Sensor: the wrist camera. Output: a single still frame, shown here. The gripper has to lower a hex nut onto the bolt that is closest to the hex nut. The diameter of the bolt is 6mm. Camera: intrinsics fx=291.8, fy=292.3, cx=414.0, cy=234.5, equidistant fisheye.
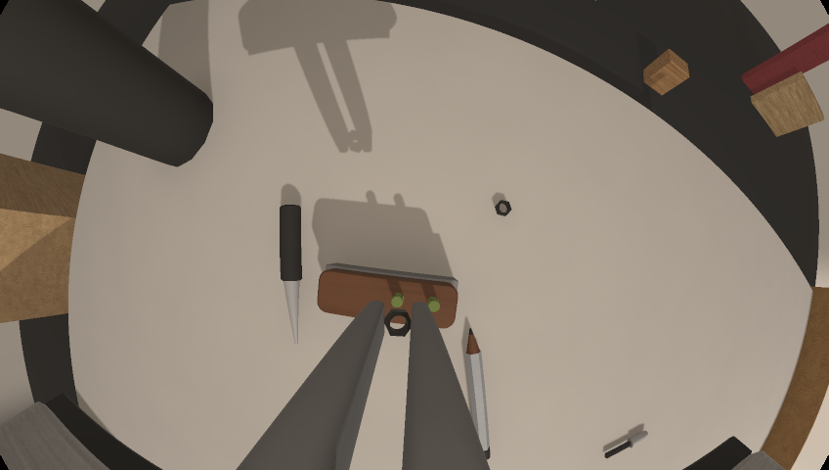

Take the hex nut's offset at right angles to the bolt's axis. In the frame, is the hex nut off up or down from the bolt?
down

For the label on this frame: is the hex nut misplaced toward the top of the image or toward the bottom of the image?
Bottom

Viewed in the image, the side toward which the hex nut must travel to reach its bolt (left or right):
Left

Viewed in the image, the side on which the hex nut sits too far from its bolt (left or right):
Right

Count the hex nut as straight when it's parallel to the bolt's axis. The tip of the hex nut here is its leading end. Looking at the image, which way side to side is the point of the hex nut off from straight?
Left
